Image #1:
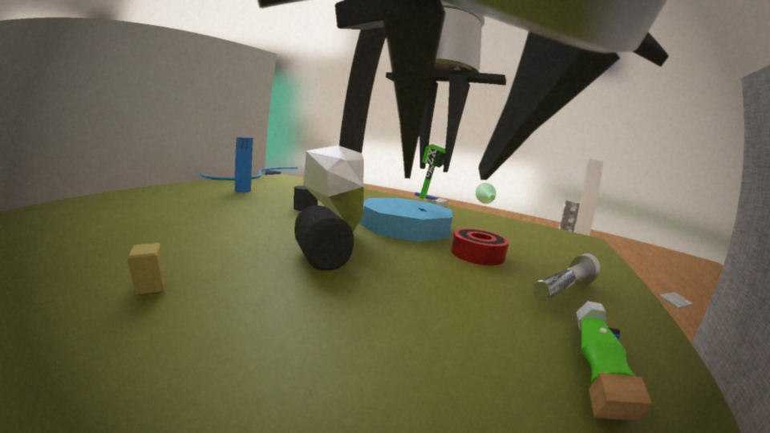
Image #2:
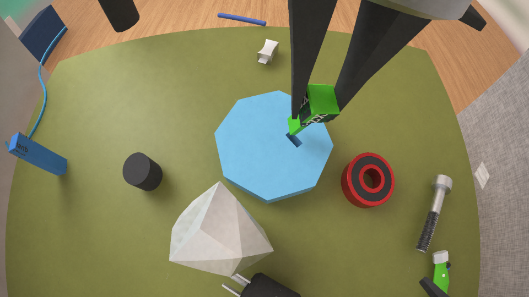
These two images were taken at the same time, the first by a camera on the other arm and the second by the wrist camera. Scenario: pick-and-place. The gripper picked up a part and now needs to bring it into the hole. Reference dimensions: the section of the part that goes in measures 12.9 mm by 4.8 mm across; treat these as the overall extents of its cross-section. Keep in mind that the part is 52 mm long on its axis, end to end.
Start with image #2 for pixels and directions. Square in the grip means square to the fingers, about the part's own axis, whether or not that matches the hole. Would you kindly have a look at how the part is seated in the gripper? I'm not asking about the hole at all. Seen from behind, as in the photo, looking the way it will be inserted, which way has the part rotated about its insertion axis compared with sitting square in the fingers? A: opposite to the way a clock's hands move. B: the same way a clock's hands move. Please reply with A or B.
A
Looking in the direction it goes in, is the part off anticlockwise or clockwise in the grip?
anticlockwise
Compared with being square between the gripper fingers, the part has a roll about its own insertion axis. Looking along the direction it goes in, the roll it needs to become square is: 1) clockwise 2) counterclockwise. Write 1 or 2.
1
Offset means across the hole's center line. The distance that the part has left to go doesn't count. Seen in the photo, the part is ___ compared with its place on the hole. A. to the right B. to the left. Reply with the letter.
B
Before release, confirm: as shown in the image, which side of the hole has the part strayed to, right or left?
Left
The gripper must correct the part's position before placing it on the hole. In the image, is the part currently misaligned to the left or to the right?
To the left
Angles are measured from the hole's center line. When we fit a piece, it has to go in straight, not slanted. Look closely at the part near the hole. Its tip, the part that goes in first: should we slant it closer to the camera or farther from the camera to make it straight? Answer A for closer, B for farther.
A
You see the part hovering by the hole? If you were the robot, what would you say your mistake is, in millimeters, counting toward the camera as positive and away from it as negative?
-4 mm
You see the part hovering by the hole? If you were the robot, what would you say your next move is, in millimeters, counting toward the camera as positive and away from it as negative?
+4 mm
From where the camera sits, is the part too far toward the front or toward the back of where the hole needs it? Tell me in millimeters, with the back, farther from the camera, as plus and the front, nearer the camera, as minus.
+4 mm
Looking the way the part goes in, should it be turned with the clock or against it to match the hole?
Against it
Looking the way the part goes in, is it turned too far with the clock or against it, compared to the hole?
With it
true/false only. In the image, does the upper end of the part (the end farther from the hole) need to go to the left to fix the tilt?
true
